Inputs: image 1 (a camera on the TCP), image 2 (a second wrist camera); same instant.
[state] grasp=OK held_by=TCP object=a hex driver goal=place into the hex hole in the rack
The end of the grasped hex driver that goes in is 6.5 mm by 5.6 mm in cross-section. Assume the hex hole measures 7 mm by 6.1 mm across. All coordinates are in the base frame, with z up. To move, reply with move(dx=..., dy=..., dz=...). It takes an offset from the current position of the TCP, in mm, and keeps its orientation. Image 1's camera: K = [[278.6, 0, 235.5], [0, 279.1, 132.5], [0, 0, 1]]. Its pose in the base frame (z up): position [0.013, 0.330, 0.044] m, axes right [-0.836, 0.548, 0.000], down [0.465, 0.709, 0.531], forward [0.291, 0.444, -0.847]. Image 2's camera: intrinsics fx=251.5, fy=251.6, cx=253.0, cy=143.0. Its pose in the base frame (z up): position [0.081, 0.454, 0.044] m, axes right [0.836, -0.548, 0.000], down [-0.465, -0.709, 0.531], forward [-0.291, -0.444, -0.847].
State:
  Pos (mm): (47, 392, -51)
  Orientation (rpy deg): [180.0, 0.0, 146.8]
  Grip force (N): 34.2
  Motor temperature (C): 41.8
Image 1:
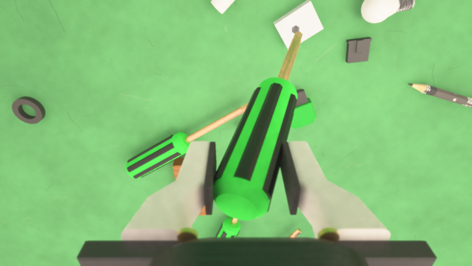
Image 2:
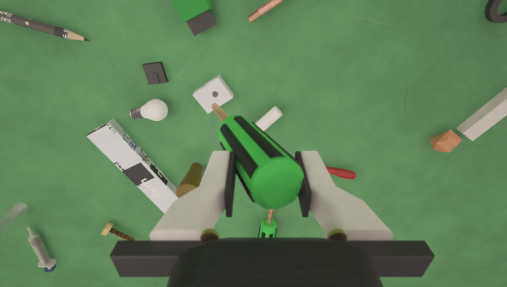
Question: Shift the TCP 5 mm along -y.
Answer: move(dx=0, dy=-5, dz=0)
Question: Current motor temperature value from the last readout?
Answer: 41.8 C
